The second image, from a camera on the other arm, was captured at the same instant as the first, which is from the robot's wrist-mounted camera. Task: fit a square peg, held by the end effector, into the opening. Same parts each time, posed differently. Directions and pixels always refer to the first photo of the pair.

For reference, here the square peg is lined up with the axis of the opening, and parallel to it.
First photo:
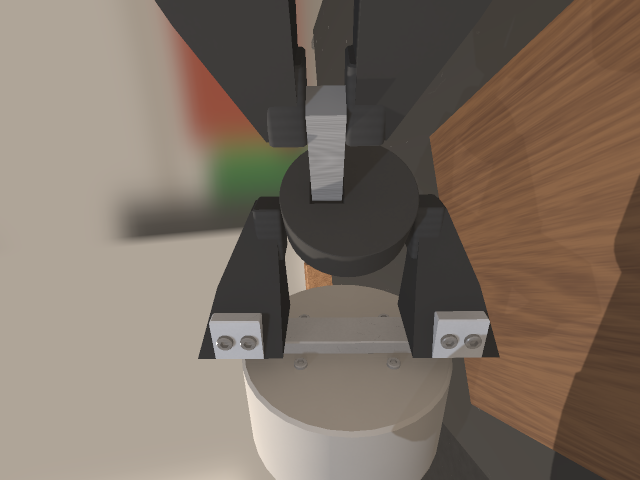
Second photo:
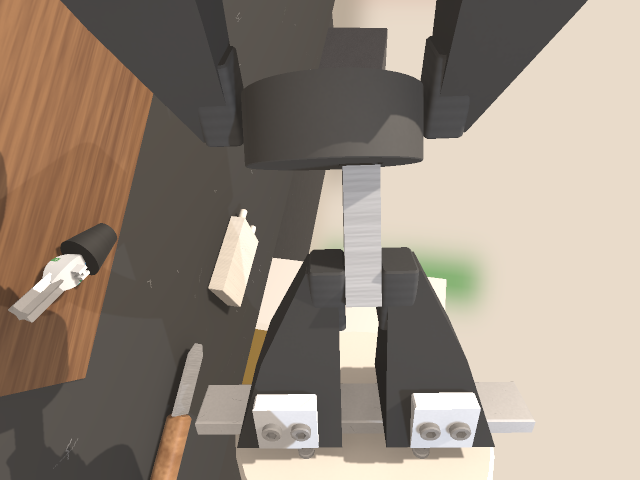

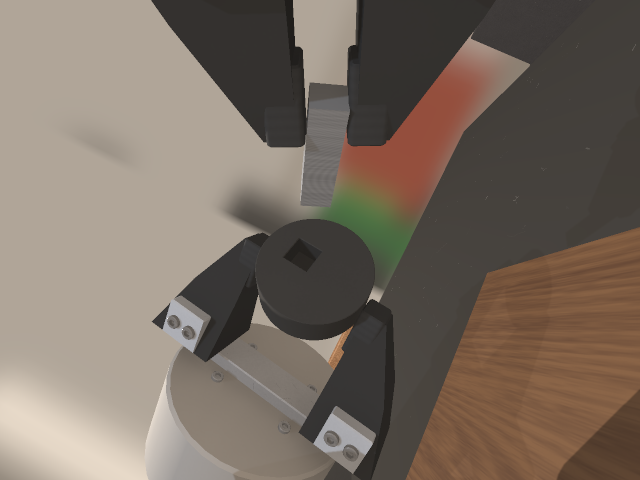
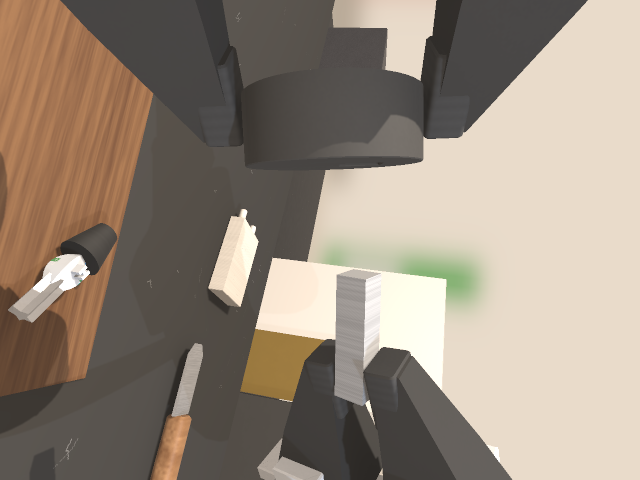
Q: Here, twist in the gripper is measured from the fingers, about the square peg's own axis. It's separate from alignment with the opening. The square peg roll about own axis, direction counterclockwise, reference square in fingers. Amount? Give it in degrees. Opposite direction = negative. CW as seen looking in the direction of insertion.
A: 0
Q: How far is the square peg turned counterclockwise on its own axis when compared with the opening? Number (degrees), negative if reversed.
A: +33
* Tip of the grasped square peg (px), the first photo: (315, 194)
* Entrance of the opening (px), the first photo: (303, 254)

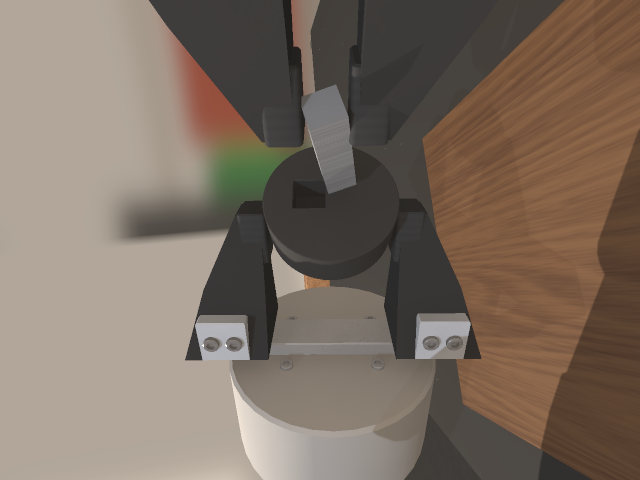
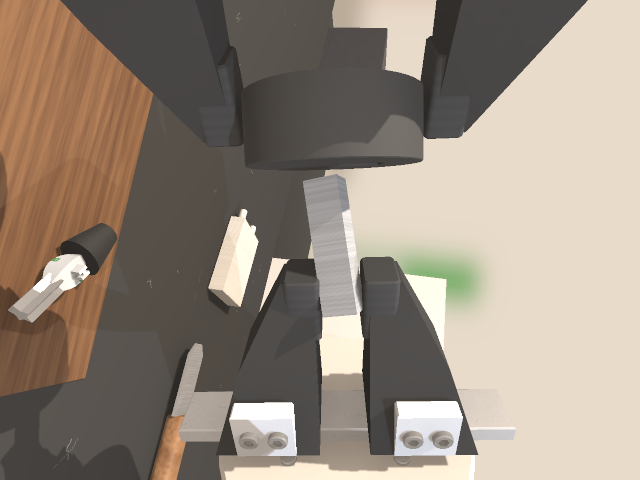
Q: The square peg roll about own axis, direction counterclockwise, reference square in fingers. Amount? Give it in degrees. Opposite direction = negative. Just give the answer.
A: +17
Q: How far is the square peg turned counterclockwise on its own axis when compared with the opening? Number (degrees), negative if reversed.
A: +16
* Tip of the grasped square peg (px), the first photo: (338, 176)
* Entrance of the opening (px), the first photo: (309, 193)

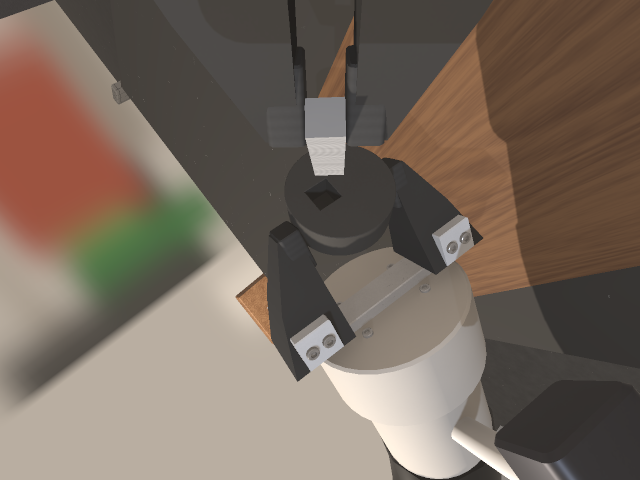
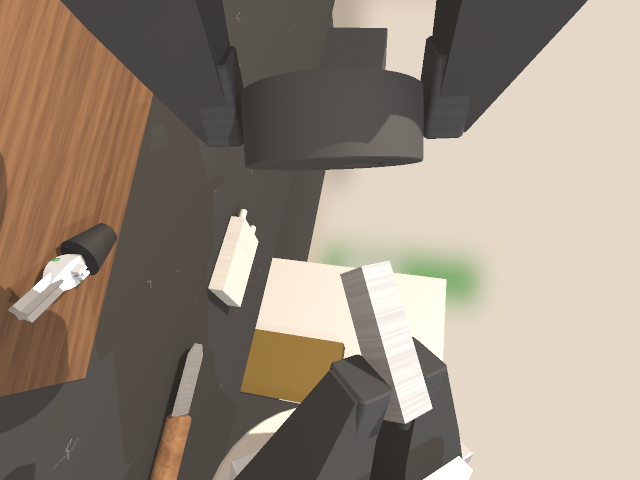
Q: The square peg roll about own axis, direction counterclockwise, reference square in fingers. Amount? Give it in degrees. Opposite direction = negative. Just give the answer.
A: 0
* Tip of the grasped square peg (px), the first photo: (329, 161)
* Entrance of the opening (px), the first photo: (323, 193)

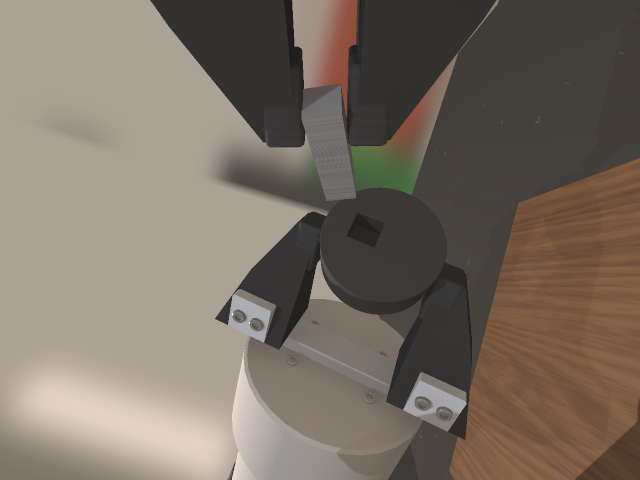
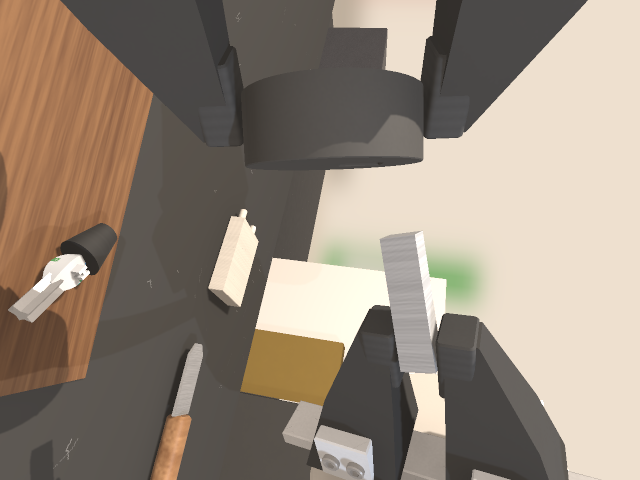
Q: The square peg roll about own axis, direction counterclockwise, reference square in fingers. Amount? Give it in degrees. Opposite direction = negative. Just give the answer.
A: 0
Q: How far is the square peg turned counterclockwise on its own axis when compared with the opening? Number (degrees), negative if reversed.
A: +25
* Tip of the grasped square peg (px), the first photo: (341, 186)
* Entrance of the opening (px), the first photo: (366, 229)
